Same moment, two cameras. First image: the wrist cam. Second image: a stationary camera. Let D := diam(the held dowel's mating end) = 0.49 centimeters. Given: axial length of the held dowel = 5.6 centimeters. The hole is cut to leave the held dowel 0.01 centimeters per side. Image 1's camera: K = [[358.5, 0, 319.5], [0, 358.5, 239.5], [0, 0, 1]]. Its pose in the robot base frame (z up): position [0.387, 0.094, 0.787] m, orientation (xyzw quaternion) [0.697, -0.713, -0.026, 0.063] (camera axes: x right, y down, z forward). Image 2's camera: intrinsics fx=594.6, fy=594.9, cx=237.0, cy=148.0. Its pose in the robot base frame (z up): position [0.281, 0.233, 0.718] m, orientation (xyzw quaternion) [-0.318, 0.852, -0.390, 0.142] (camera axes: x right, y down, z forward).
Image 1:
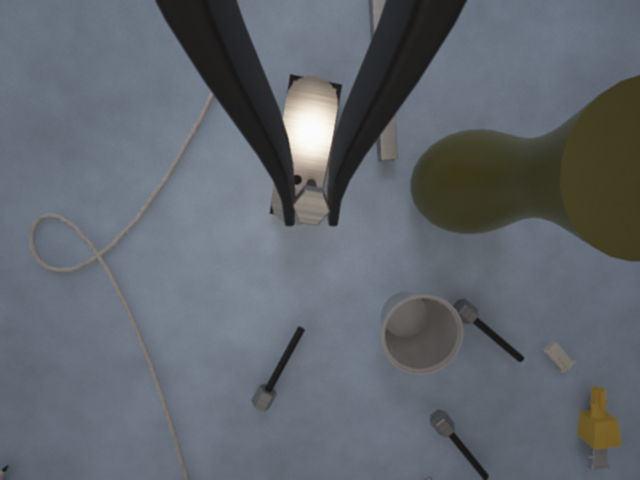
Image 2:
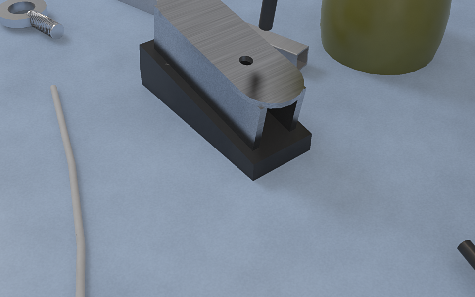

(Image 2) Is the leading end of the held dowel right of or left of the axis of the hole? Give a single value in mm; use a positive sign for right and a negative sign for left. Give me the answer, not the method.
5
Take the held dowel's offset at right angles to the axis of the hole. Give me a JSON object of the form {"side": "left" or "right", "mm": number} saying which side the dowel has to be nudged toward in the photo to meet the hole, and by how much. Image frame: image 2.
{"side": "left", "mm": 5}
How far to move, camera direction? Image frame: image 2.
6 mm toward the camera.
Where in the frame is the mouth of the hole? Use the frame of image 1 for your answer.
x=296, y=179
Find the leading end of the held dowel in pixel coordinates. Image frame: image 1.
x=311, y=184
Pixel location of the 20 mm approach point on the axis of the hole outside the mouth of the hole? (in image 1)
x=295, y=185
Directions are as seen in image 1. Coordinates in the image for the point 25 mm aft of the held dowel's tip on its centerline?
x=311, y=192
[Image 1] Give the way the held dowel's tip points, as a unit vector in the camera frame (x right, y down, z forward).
[-0.02, -0.29, 0.96]
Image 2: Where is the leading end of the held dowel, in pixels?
x=265, y=26
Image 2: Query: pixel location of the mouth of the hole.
x=246, y=60
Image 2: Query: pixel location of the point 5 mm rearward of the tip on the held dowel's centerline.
x=267, y=14
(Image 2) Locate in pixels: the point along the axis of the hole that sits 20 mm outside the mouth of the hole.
x=253, y=13
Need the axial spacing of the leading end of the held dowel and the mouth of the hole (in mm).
12
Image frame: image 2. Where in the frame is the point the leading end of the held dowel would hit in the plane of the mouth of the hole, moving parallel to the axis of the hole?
x=260, y=52
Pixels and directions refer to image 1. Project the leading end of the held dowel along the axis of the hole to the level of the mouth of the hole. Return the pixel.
x=311, y=180
